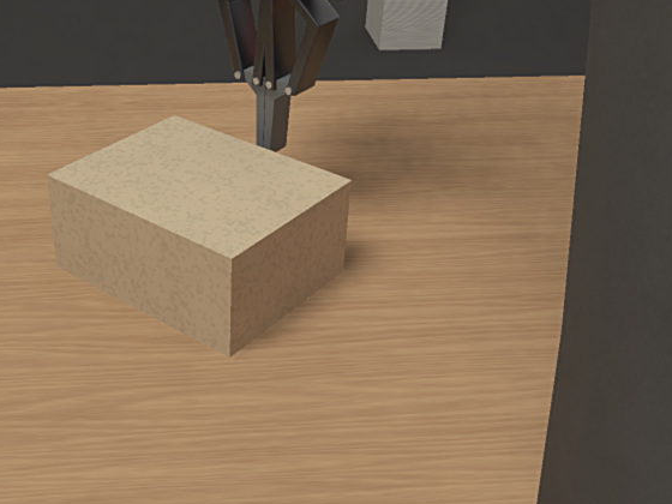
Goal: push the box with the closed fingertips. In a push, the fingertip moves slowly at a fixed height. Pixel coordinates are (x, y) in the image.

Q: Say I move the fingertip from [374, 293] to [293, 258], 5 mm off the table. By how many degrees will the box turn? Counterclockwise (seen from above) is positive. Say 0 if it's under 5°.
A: 17
